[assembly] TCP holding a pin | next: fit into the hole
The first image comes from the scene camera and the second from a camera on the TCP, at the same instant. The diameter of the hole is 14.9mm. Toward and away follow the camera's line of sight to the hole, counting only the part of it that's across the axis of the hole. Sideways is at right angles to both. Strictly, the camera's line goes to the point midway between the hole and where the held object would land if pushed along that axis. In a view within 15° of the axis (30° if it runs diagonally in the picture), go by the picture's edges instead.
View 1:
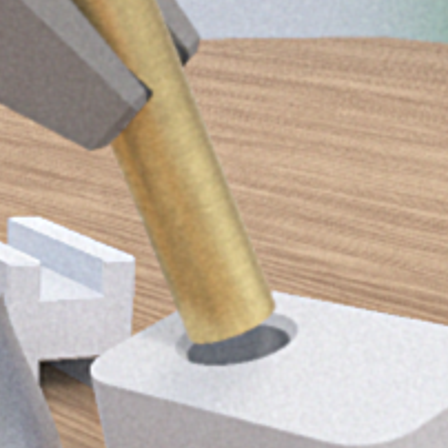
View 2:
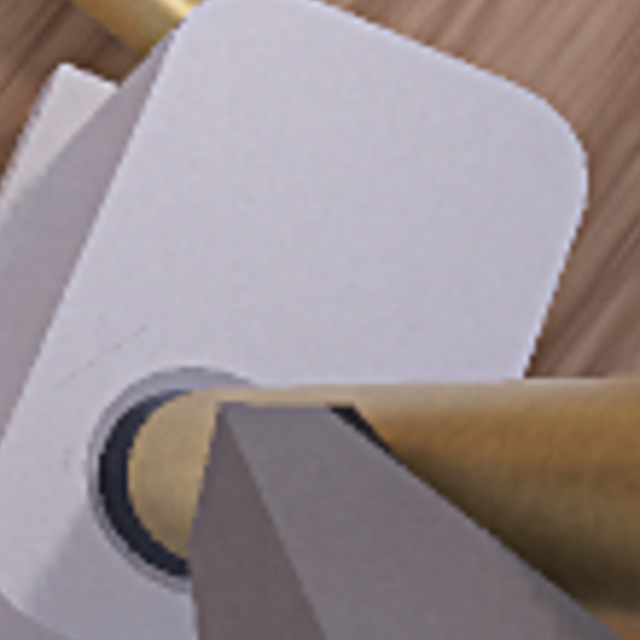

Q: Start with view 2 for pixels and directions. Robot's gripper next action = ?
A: Tilt the pin's tail end 10.5 degrees toward the top of the picture and 5.6 degrees further from the camera, pivoting on its tip. Then guide it straight in.
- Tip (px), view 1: (232, 321)
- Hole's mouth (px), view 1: (236, 338)
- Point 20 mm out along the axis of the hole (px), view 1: (212, 207)
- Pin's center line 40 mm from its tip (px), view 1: (128, 61)
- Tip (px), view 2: (218, 476)
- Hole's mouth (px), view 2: (203, 481)
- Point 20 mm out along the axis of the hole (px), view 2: (322, 429)
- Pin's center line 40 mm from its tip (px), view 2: (510, 502)
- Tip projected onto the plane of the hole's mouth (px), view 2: (204, 482)
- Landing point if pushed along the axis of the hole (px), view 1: (235, 338)
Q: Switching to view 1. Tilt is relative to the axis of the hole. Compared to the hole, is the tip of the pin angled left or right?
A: Right.
